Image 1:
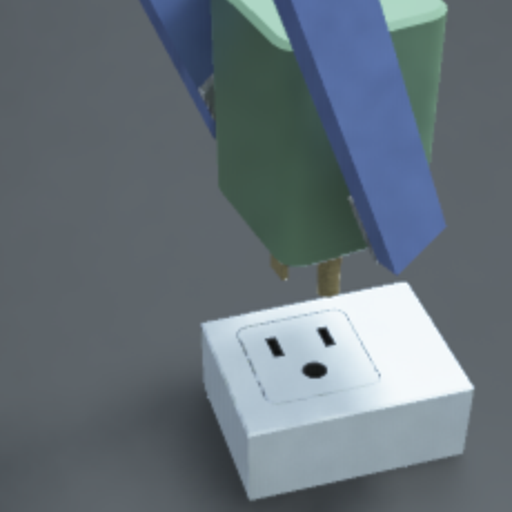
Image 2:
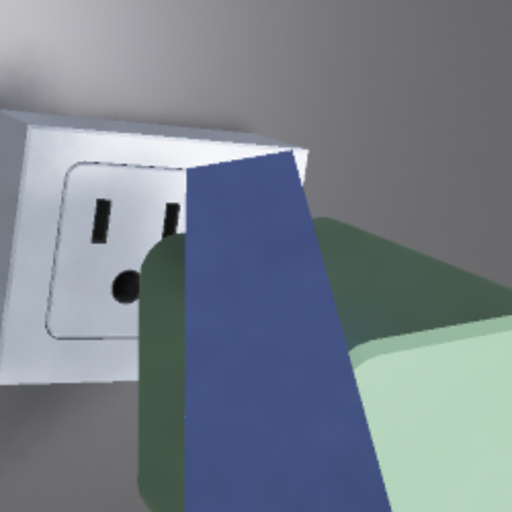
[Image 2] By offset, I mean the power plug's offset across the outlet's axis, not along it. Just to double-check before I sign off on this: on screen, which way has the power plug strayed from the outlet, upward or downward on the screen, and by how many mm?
Downward, 4 mm
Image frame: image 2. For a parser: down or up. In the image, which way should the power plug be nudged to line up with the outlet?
up
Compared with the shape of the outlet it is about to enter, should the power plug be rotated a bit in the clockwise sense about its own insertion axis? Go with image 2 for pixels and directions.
Yes
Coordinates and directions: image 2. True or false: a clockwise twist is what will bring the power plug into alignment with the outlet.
True
